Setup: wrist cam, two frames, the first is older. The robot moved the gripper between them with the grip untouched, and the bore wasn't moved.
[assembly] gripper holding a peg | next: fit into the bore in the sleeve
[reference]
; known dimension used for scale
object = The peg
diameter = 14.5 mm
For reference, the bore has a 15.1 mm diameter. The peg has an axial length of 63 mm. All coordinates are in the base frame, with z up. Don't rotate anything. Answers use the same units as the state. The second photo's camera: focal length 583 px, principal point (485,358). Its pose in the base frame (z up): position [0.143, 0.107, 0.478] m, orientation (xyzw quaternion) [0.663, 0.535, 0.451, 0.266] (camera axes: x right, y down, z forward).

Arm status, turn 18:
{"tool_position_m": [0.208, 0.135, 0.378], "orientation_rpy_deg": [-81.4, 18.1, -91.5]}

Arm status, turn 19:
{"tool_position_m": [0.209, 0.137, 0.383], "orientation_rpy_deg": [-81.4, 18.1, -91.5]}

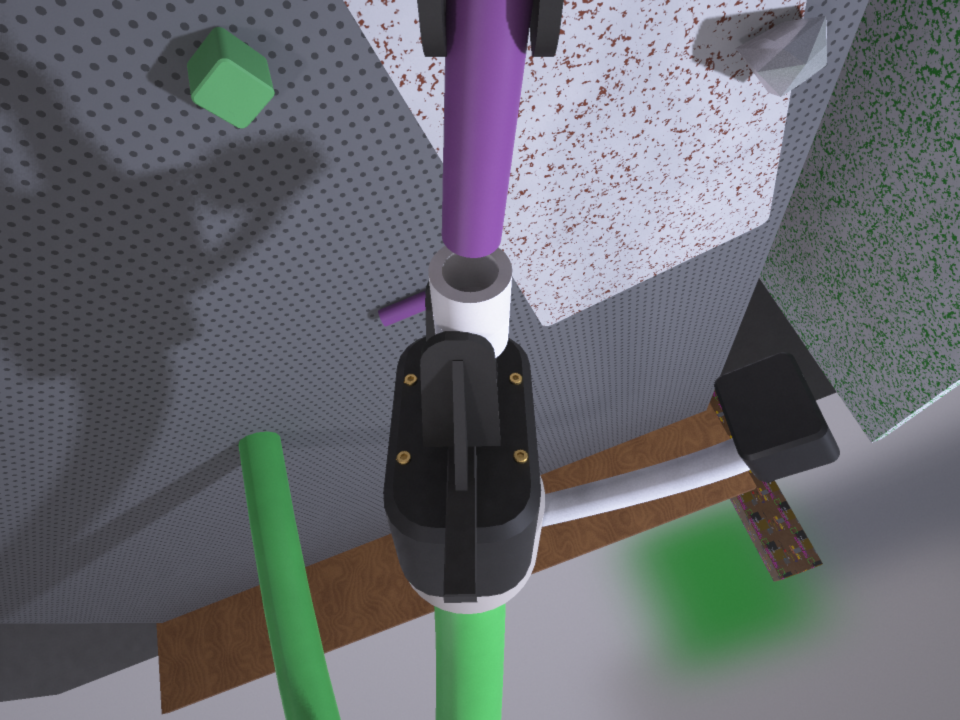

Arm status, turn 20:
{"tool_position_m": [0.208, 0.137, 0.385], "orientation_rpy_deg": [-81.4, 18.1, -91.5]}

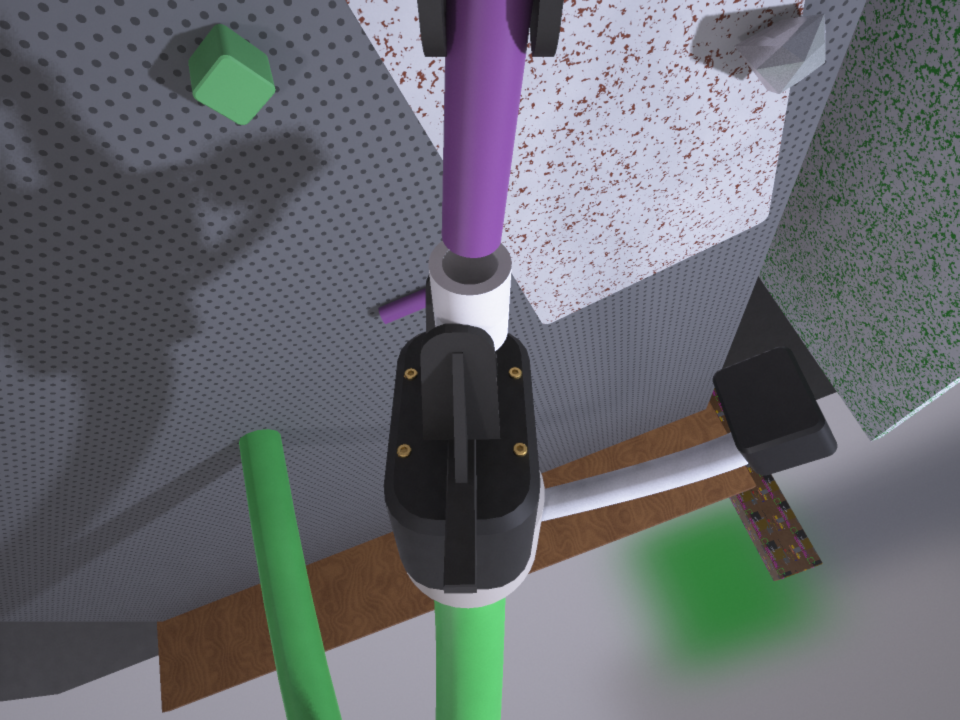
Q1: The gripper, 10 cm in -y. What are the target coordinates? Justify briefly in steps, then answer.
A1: Now at [0.208, 0.137, 0.385]
Move by [0.000, -0.100, 0.000]
x: 0.208 + 0.000 = 0.208
y: 0.137 - 0.100 = 0.037
z: 0.385 + 0.000 = 0.385
Answer: [0.208, 0.037, 0.385]
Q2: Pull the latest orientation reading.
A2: [-81.4, 18.1, -91.5]
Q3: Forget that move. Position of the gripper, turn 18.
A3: [0.208, 0.135, 0.378]
